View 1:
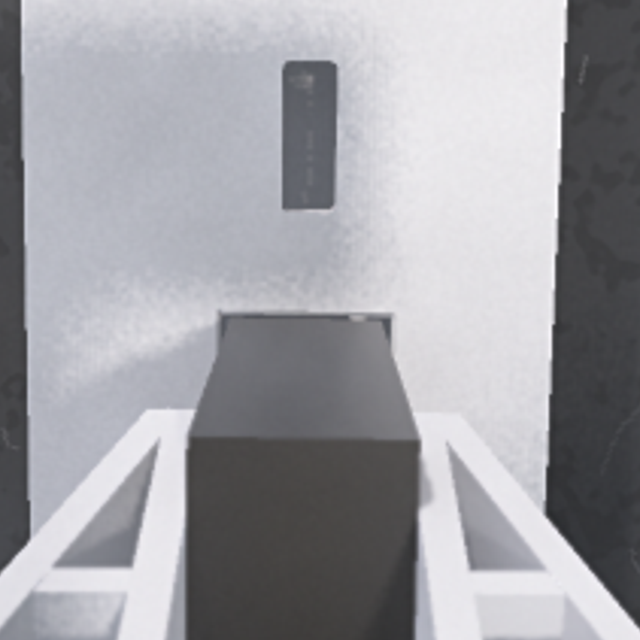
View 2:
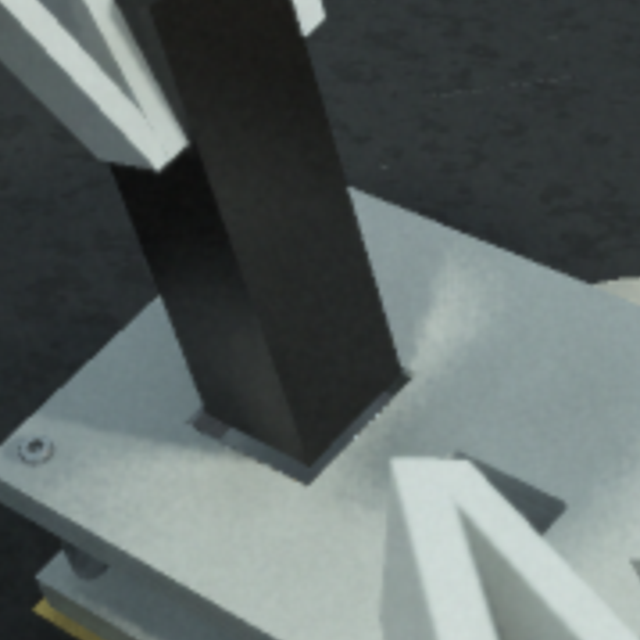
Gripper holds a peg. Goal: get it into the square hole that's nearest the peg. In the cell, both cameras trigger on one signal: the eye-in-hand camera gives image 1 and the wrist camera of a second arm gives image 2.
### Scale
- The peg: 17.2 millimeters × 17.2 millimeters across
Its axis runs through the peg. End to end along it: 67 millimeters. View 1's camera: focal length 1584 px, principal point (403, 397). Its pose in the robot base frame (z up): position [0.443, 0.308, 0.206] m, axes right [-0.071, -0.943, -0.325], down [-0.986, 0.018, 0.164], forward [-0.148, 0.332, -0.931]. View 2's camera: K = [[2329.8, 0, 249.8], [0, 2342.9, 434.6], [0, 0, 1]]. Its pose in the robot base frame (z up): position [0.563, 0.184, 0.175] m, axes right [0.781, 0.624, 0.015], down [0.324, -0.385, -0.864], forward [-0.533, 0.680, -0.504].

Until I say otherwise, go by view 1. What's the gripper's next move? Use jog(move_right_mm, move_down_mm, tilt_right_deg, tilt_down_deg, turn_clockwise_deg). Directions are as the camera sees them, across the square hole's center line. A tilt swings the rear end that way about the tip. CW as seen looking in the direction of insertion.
jog(0.0, 1.1, 0, 0, 0)
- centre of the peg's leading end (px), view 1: (305, 392)
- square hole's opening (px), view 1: (305, 399)
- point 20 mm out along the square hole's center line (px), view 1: (305, 434)
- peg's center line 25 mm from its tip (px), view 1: (304, 436)
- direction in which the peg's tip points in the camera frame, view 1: [-0.06, -0.18, 0.98]
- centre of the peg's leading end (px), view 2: (303, 393)
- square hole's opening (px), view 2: (299, 399)
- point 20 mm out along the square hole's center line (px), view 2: (258, 280)
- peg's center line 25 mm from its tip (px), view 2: (251, 241)
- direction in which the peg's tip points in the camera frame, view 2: [0.25, 0.66, 0.70]
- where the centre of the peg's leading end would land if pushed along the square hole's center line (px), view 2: (306, 401)
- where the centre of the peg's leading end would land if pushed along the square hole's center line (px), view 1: (305, 390)
